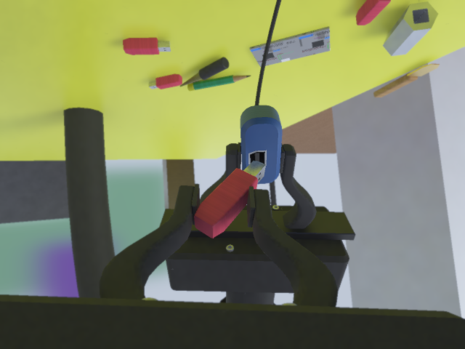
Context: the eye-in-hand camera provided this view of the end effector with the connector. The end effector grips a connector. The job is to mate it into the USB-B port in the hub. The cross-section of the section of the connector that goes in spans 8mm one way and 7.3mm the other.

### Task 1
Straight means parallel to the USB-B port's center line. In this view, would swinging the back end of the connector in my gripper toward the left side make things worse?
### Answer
Yes
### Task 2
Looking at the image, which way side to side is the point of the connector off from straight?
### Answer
Right
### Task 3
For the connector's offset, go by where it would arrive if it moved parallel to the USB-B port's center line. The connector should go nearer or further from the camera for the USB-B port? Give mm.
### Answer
Further, 2.0 mm.
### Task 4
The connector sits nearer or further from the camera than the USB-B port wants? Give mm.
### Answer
Nearer, 2.0 mm.
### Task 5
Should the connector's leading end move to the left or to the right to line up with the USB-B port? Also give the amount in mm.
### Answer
0.3 mm left
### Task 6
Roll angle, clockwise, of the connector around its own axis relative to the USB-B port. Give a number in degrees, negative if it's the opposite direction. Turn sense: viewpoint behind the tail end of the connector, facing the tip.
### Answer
6.7
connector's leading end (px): x=259, y=167
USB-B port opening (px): x=257, y=158
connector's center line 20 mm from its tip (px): x=237, y=190
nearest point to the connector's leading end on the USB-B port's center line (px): x=258, y=170
